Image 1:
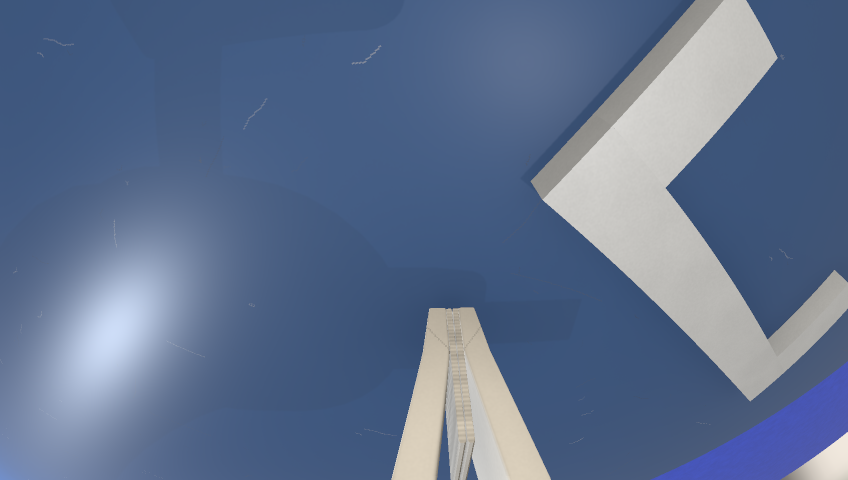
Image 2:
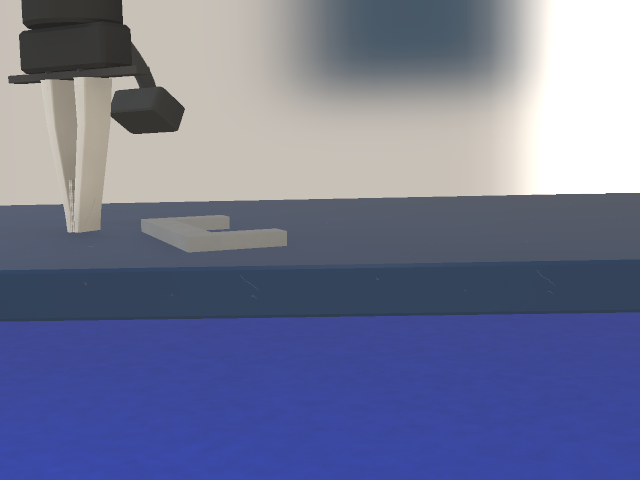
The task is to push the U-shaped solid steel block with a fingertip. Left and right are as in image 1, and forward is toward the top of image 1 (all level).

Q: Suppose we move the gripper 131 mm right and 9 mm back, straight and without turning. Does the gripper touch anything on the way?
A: Yes

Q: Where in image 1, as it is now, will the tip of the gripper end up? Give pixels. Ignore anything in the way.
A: (771, 324)

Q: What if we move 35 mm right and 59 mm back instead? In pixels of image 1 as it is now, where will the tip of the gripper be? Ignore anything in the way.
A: (531, 438)

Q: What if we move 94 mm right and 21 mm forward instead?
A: (741, 267)
